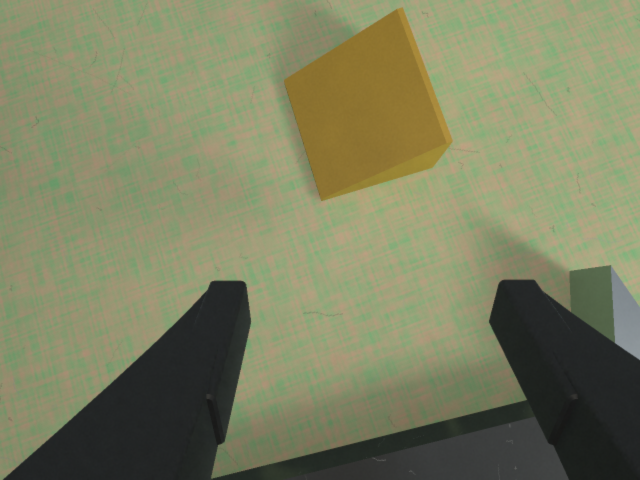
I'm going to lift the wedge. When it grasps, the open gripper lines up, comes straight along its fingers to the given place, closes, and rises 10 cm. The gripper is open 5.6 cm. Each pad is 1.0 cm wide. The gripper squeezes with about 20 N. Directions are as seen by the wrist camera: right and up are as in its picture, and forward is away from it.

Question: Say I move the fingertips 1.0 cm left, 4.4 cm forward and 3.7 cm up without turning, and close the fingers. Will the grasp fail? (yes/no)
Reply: yes

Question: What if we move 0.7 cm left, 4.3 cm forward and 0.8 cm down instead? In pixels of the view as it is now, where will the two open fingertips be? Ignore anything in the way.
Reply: (249, 307) and (417, 307)

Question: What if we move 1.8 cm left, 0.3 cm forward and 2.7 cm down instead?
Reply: (177, 411) and (411, 411)

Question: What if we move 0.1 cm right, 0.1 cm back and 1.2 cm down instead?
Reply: (251, 357) and (498, 357)

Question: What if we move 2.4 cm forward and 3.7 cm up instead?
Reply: (263, 160) and (458, 158)

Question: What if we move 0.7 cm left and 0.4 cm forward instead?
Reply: (222, 300) and (457, 299)

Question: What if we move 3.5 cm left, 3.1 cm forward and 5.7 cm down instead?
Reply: (151, 473) and (334, 474)

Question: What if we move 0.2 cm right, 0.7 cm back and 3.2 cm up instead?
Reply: (254, 159) and (518, 157)
